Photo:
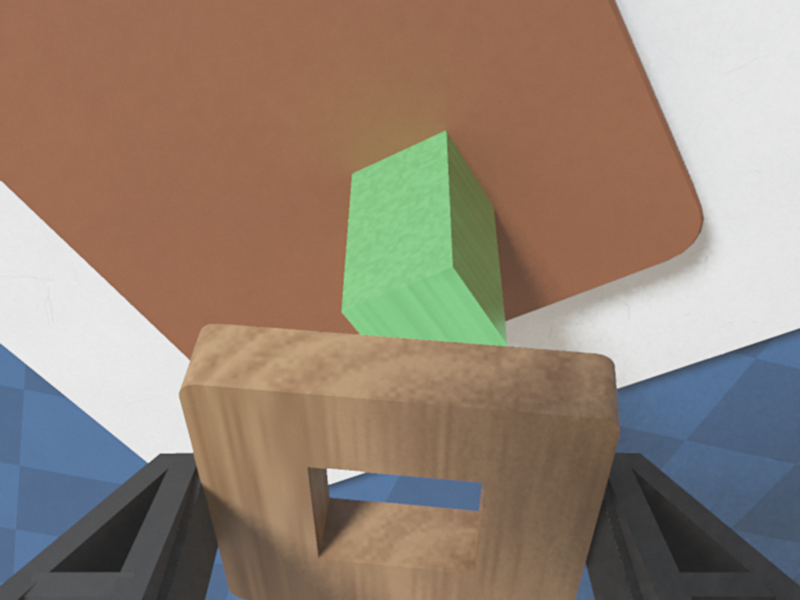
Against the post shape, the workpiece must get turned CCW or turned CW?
CCW
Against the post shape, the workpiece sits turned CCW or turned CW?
CW
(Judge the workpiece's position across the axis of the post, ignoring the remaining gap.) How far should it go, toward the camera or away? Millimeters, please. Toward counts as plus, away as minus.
-5.5 mm
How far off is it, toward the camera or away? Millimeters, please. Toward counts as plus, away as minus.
+5.5 mm
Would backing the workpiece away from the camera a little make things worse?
No
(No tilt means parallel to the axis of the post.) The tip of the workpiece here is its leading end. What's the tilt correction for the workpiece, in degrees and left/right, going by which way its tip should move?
6° left
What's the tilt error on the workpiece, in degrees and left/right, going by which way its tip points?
6° right
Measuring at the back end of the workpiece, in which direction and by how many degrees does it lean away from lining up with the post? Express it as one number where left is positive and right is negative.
+6°
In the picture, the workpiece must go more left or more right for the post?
More right
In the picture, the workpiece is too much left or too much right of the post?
Too much left
